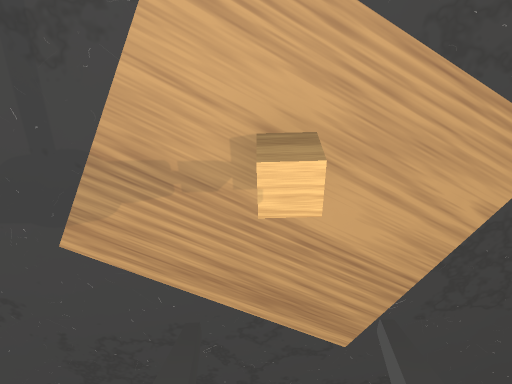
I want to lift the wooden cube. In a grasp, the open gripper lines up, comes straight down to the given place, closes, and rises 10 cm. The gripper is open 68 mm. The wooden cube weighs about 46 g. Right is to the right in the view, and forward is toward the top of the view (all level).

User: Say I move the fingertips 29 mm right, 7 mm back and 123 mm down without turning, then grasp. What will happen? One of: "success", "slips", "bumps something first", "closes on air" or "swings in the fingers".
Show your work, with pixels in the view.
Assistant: Open fingertips: (266, 178) and (367, 176)
Their height above the table: 24 mm
Way in: a finger hits the wooden cube at (267, 197).
Answer: bumps something first

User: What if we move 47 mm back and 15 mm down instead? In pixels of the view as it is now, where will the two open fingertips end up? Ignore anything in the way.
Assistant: (212, 361) and (351, 359)

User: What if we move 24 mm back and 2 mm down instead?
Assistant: (206, 360) and (366, 357)

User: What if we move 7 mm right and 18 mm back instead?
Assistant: (220, 355) and (386, 352)

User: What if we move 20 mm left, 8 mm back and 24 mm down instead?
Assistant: (165, 292) and (315, 289)
